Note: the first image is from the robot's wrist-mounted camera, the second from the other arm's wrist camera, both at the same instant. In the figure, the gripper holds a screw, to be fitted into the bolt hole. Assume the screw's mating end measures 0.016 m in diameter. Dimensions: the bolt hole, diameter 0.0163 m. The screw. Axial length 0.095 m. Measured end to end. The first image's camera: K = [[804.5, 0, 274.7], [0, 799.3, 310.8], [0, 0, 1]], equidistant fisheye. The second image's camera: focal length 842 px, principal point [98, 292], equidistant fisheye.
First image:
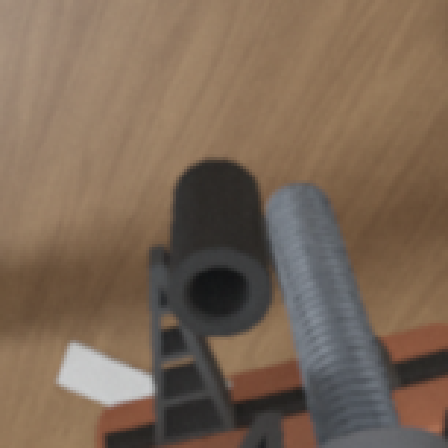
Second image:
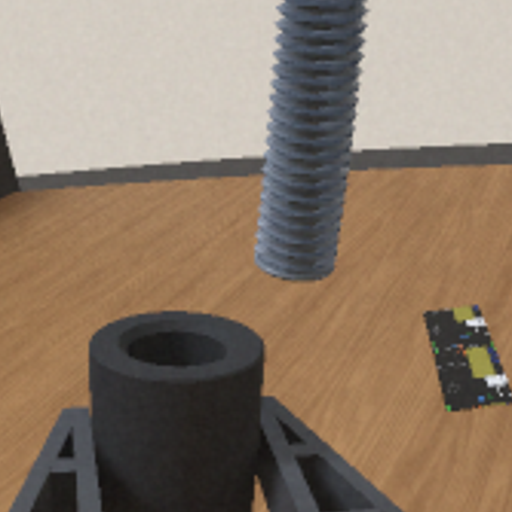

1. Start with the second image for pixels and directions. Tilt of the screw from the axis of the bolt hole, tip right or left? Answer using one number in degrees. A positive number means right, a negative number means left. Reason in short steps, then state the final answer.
Tip at [293, 264]
30 mm back along its center line: [312, 112]
If it were straight, that would be at [300, 106]
The difference has a component of 10.0 px right
At about 5.59 px/mm, that's 10.0 / 5.59 = 1.8 mm
Its back end leans asin(1.8 / 30) = 3° that way, so its tip points left
Final answer: -3

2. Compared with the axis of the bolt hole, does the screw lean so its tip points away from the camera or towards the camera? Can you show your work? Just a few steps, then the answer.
If it were straight, the screw would be seen about 73° from end-on
It's seen about 64° from end-on
Its back end leans 73 - 64 = 9° towards the camera, so its tip points away from the camera
Final answer: Away

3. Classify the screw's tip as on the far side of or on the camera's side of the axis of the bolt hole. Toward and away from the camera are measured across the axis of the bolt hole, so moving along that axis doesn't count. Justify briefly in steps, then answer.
The second image: tip at [293, 264], bolt hole at [177, 341]
The first image: tip at [297, 207], bolt hole at [220, 295]
Let g be the gap along the axis, d the offset away from the second image's camera, and s the offset to the right in the second image
s ≈ 19.8 mm
In the second image it looks 15.0 mm out along the axis: 0.92 g + 0.39 d - 0.03 s = 15.0
In the first image it looks -20.5 mm out along the axis: 0.55 g - 0.84 d - 0.01 s = -20.5
Solving: g = 5.2 mm, d = 27.6 mm
Final answer: Far side

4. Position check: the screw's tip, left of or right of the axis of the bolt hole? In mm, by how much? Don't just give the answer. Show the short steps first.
Tip at [293, 264], bolt hole at [177, 341]
Gap along the axis ≈ 5.2 mm
Pushed straight in, it lands at [292, 290]
Its miss has a component of 112.1 px right
Scale that way ≈ 5.67 px/mm
Offset = 112.1 / 5.67 = 19.8 mm
Final answer: Right, 19.8 mm

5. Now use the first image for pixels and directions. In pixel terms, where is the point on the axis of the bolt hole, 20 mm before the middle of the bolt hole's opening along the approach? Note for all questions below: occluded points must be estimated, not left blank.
[221, 340]

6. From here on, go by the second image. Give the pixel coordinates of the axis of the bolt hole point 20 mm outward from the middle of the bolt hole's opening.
[178, 222]

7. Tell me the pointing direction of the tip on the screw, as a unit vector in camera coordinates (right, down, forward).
[-0.02, 0.87, 0.48]

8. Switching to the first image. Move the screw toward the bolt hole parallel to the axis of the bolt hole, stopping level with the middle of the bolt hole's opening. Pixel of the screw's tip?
[295, 198]

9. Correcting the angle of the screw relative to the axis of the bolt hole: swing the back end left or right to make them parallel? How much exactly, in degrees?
Left, 3 degrees

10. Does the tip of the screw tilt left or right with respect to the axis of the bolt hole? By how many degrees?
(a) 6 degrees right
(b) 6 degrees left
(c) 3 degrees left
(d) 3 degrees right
c
